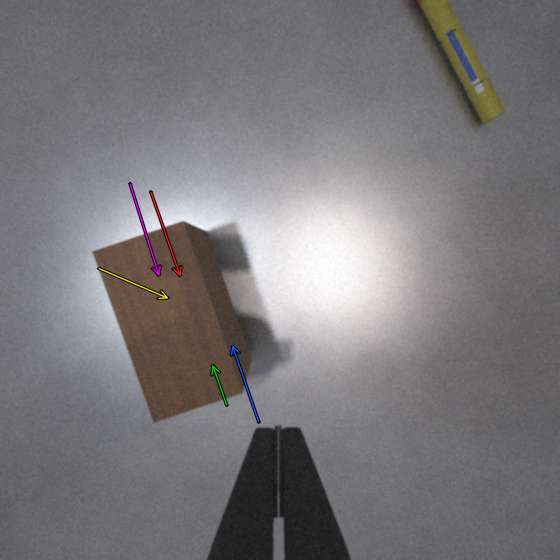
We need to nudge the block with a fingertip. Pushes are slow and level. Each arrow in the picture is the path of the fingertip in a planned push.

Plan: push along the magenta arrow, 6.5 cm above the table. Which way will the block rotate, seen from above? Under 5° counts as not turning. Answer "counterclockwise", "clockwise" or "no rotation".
no rotation
